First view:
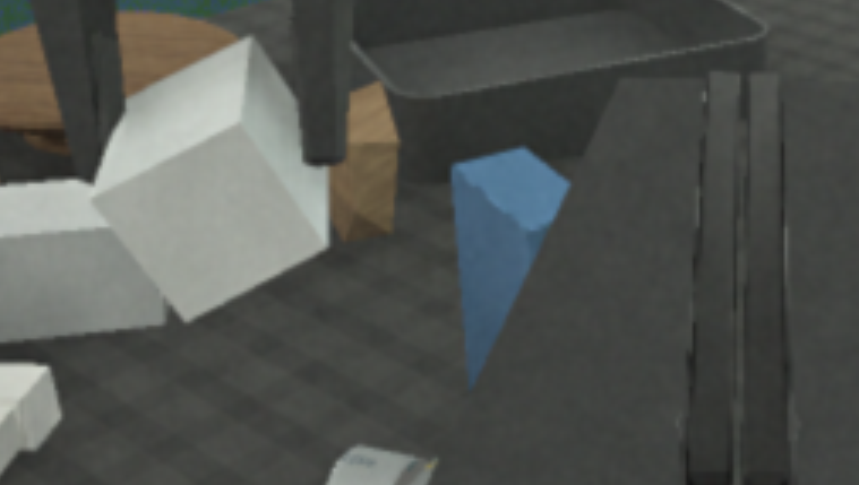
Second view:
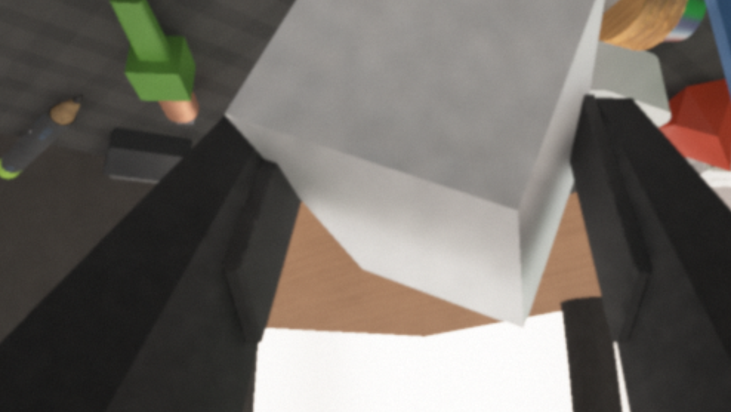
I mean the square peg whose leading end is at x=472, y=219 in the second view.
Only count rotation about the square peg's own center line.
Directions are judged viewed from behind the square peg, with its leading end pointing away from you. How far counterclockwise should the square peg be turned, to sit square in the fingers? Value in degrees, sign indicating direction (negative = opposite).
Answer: 22
